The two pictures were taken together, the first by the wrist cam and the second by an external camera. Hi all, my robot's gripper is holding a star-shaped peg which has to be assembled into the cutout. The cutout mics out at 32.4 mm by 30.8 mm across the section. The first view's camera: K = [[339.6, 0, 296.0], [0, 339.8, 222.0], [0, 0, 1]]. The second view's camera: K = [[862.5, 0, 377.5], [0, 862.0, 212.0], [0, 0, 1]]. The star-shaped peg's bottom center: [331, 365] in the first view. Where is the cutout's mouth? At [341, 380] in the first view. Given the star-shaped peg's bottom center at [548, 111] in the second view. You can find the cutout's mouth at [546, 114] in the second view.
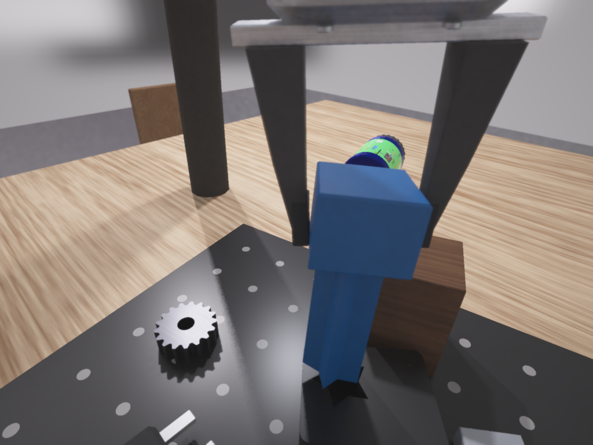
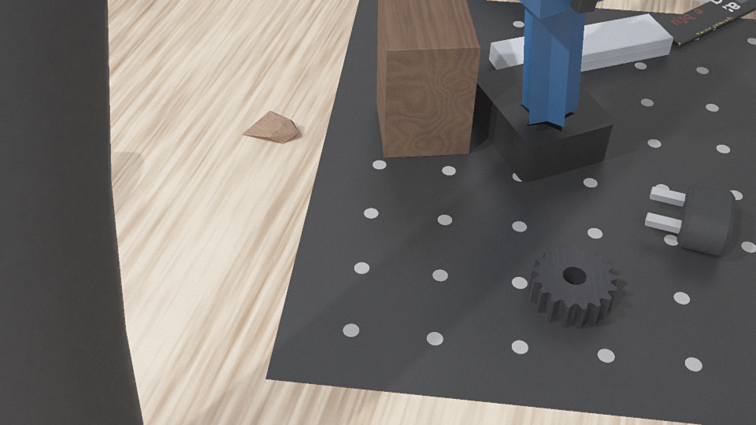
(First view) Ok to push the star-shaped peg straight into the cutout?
Not yet. Swing the star-shaped peg's rear end 2 degrees left and 6 degrees toward the camera, pivoting on its bottom. Move the star-shaped peg 6.8 mm right and 2.5 mm toward the camera. Then guide it straight in.
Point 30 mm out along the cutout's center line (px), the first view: [347, 345]
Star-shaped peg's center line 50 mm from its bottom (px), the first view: [345, 294]
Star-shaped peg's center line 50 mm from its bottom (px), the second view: [552, 35]
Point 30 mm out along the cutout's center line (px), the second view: [554, 71]
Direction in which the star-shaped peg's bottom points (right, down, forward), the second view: [0.09, 0.72, 0.69]
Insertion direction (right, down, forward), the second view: [-0.01, 0.71, 0.70]
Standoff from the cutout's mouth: 7.9 mm
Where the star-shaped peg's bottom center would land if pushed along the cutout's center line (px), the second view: [546, 122]
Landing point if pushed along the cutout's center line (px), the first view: [330, 373]
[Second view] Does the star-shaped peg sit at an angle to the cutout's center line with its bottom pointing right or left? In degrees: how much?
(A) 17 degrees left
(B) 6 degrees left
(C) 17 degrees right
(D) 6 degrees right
D
